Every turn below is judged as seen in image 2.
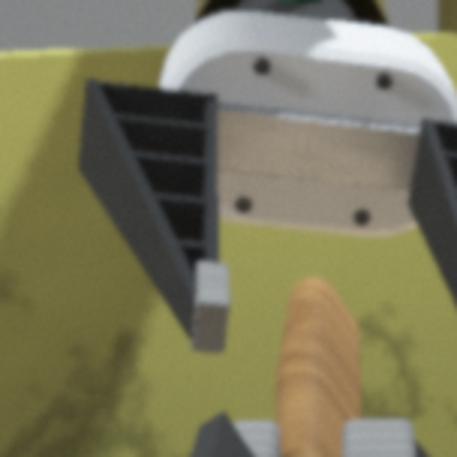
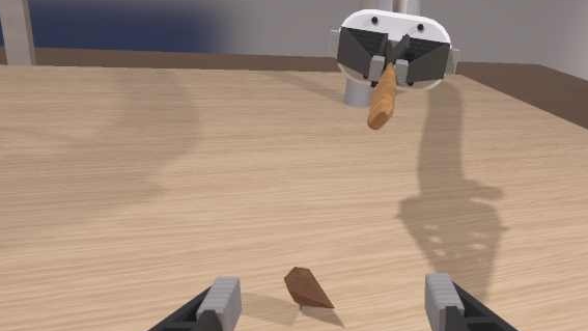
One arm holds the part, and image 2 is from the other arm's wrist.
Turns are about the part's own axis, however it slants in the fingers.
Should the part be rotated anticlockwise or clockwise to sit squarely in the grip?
Anticlockwise
